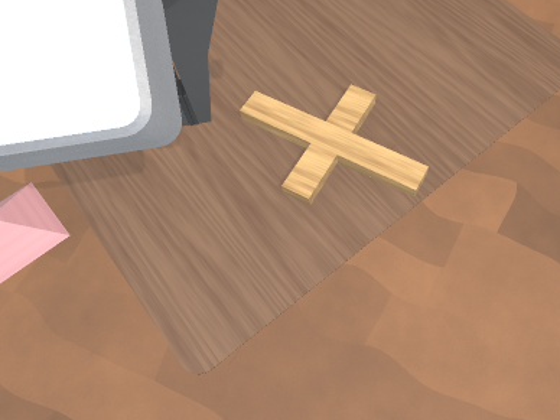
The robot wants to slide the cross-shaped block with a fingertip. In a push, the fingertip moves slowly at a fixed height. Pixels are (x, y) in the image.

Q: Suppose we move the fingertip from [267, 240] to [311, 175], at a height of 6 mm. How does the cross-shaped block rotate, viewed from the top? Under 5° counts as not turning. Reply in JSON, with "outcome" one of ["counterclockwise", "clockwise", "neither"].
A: {"outcome": "neither"}

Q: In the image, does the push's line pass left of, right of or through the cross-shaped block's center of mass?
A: Through it

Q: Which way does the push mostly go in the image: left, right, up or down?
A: up
